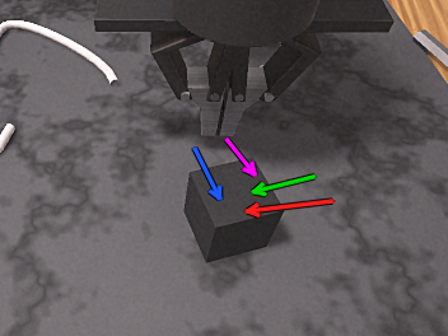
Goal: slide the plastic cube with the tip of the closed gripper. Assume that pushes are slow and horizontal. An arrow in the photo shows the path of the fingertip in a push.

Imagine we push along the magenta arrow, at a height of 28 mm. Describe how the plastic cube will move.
It slides, and turns clockwise by about 30° (seen from above).

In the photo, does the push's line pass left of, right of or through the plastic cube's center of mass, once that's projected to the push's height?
Right of it

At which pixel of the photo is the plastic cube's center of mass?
(229, 210)

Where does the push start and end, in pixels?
From (227, 139) to (254, 174)
